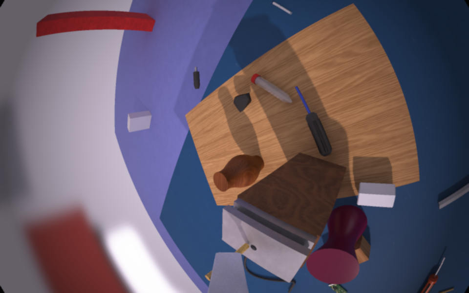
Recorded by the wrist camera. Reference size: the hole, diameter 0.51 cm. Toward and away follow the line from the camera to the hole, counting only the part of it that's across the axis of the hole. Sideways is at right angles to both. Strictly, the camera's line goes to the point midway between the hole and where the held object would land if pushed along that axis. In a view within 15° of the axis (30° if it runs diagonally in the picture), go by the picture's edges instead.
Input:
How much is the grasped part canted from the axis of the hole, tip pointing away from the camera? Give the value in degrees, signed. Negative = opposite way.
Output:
0

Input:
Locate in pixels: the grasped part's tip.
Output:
[246, 245]

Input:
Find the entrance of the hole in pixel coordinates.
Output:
[253, 247]

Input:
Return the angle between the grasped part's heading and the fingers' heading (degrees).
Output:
43°

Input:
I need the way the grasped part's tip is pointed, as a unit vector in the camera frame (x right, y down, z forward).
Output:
[0.66, -0.22, 0.72]

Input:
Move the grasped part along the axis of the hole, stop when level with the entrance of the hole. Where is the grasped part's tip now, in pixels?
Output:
[248, 244]
